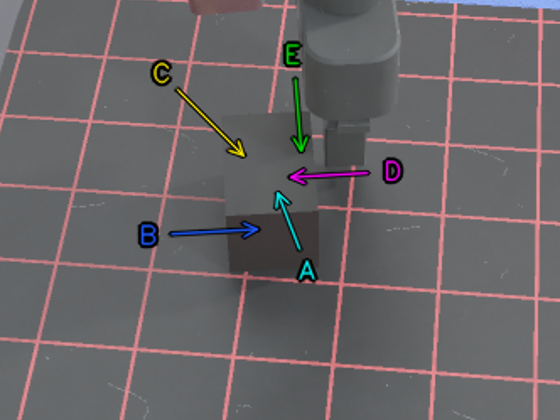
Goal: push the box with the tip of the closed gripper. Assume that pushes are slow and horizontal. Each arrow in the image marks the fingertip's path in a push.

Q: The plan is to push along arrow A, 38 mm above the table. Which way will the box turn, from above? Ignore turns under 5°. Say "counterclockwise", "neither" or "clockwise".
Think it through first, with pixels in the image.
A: The push goes from (299, 249) to (277, 193).
In the image, it goes mostly up.
The center of mass is at (269, 191). Projected to the push's height, it's at (269, 173).
The push's line passes through the center of mass.
Pushing up, through the center of mass, slides it with almost no turn.
Answer: neither
